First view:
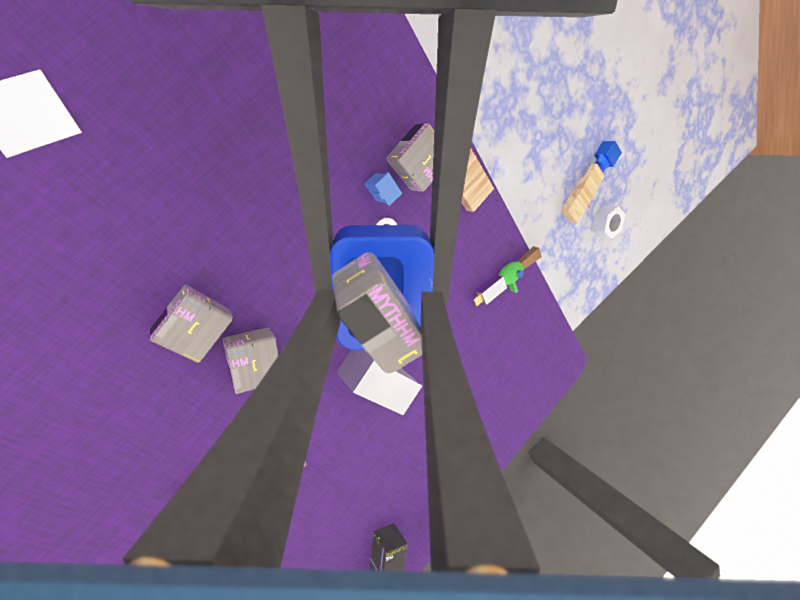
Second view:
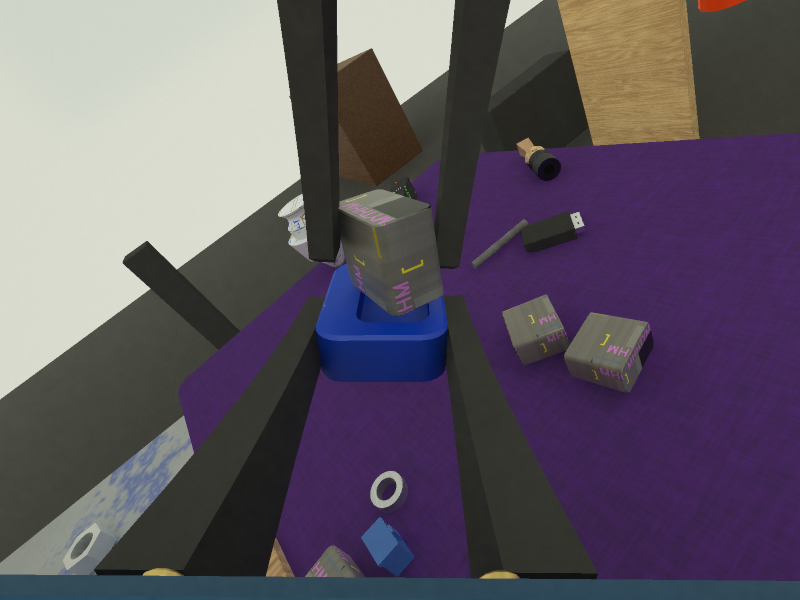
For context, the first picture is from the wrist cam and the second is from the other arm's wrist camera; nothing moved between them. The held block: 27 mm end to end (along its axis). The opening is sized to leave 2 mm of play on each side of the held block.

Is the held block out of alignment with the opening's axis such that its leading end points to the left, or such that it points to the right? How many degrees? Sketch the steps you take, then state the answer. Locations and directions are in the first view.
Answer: Leading end at (373, 294)
20 mm back along its center line: (382, 321)
If it were straight, that would be at (372, 321)
The difference has a component of 9.5 px to the right
At about 3.07 px/mm, that's 9.5 / 3.07 = 3.1 mm
Its back end leans asin(3.1 / 20) = 9° that way, so its leading end points to the left
Final answer: 9 deg left
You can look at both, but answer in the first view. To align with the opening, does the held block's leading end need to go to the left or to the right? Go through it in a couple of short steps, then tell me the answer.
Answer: Leading end at (373, 294), opening at (374, 299)
Gap along the axis ≈ 3.9 mm
Pushed straight in, it lands at (373, 289)
Its miss has a component of 1.7 px to the left
Scale that way ≈ 2.64 px/mm
Offset = 1.7 / 2.64 = 0.6 mm
Final answer: right
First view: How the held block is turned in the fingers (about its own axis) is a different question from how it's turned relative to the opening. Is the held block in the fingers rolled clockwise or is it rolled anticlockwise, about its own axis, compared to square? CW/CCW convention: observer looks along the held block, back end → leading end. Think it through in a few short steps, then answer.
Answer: Across its leading end, its midline runs from (353, 307) to (393, 281)
Square in the fingers, that would run from (349, 296) to (396, 292)
So it's rolled about 31° anticlockwise
Final answer: anticlockwise
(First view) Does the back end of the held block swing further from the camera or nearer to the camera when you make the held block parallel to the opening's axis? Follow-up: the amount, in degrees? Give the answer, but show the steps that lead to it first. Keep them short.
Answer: Leading end at (373, 294)
20 mm back along its center line: (382, 321)
If it were straight, that would be at (372, 321)
The difference has a component of 0.4 px further from the camera
At about 2.66 px/mm, that's 0.4 / 2.66 = 0.2 mm
Its back end leans asin(0.2 / 20) = 1° that way, so its leading end points nearer to the camera
Final answer: 1 deg nearer
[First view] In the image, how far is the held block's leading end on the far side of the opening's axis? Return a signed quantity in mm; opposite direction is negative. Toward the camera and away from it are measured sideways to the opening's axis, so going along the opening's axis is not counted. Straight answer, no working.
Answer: -4.4
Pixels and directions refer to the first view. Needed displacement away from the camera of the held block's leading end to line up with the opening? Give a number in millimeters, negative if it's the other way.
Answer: 4.4
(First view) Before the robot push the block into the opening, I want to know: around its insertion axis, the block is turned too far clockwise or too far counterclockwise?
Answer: Too far counterclockwise
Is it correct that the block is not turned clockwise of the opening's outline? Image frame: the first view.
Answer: Yes
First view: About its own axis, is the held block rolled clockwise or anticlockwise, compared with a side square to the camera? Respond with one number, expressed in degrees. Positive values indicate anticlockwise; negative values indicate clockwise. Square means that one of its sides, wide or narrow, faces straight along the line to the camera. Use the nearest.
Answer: 16
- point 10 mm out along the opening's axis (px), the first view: (374, 312)
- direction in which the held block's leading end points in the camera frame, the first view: [-0.21, -0.46, 0.87]
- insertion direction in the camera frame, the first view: [-0.05, -0.45, 0.89]
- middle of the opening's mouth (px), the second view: (394, 292)
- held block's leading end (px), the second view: (394, 288)
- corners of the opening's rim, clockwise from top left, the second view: (365, 268), (425, 267), (430, 322), (354, 322)
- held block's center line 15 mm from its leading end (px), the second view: (385, 243)
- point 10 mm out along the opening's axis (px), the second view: (393, 264)
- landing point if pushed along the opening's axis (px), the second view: (395, 299)
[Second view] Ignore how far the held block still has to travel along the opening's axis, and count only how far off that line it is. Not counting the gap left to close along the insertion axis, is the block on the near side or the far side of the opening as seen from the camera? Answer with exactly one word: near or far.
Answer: near
